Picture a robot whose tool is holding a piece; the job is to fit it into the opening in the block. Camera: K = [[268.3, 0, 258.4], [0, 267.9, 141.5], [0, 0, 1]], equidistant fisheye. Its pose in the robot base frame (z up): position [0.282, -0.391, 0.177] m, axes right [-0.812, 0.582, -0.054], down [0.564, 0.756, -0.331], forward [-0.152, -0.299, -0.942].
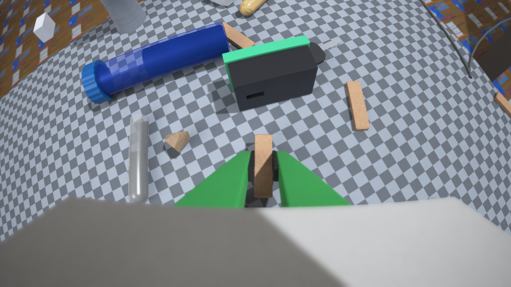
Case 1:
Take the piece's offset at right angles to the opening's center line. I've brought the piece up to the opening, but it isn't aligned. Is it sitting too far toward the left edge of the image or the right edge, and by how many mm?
The left edge, 2 mm

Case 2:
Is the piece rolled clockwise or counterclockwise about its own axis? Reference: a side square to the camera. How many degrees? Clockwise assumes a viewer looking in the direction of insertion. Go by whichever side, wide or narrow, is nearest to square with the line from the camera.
Can't tell exactly from this view: somewhere between 9° clockwise and 18° counterclockwise. I'd look again from closer, or from another side.

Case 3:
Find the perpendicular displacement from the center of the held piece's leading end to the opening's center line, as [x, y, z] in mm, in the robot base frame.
[-1.8, 0.7, 5.0]

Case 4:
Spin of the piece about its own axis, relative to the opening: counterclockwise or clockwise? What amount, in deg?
Unclear from this view: somewhere between 18° clockwise and 10° counterclockwise. I'd look again from closer, or from another side.

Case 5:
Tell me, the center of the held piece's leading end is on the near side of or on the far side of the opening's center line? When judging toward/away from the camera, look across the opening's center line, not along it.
Far side

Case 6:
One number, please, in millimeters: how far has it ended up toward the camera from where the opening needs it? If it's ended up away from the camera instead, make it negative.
-5 mm

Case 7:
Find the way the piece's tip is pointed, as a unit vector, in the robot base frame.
[-0.59, -0.81, 0.01]

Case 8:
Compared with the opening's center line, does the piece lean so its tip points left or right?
Right
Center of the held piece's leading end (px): (263, 135)
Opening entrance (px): (255, 95)
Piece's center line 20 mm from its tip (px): (263, 164)
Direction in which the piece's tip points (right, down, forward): [0.00, -0.95, 0.32]
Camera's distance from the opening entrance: 18.1 cm
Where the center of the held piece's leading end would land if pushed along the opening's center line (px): (253, 99)
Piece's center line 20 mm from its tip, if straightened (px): (271, 163)
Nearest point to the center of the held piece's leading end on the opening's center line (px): (266, 131)
